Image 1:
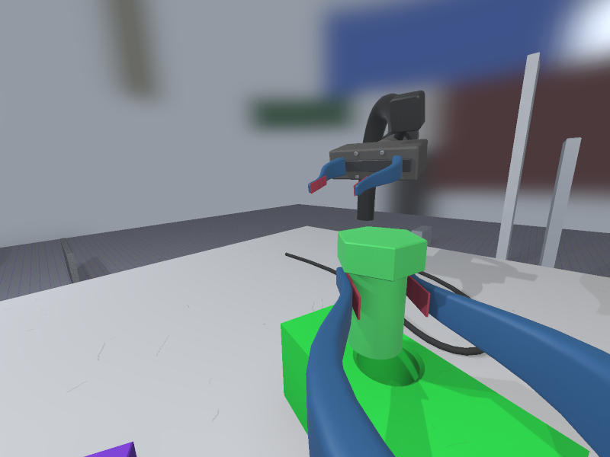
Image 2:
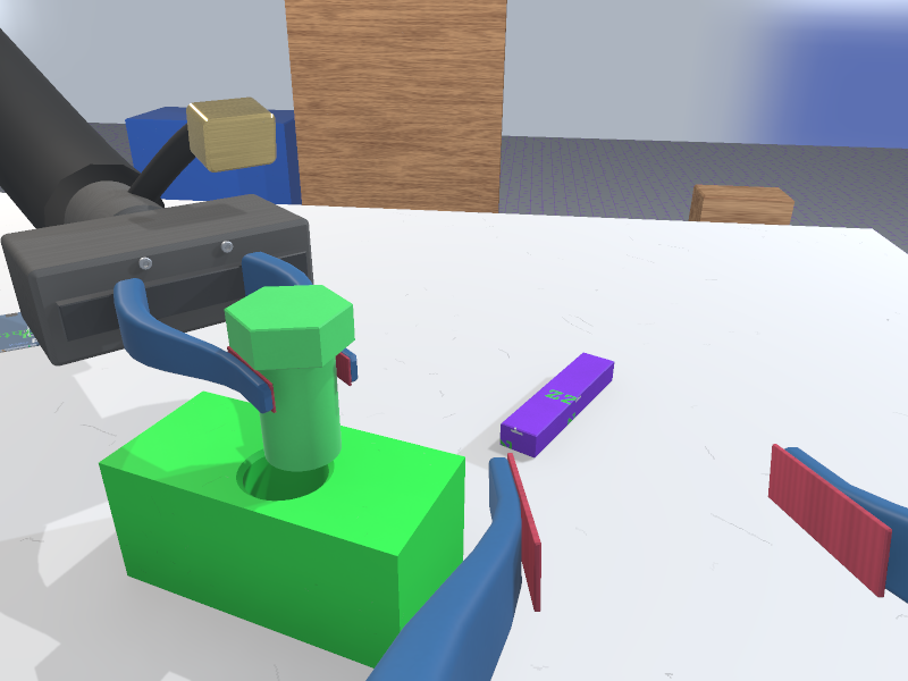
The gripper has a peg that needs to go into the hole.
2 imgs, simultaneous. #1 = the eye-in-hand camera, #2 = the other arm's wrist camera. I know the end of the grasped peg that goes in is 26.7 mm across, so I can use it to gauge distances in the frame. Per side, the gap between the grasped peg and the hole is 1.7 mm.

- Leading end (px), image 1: (374, 340)
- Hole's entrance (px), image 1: (387, 357)
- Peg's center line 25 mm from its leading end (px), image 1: (376, 295)
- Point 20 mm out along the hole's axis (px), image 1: (389, 322)
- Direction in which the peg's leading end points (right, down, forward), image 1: [0.02, 0.98, 0.22]
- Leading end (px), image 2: (303, 448)
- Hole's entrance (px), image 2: (285, 470)
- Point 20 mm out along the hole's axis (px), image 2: (280, 422)
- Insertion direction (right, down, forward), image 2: [-0.01, 0.89, 0.45]
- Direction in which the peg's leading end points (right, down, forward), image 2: [-0.01, 0.89, 0.45]
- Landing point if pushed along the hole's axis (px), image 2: (305, 467)
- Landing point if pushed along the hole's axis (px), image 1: (373, 354)

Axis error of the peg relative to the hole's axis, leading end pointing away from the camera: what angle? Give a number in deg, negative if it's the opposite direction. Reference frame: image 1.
0
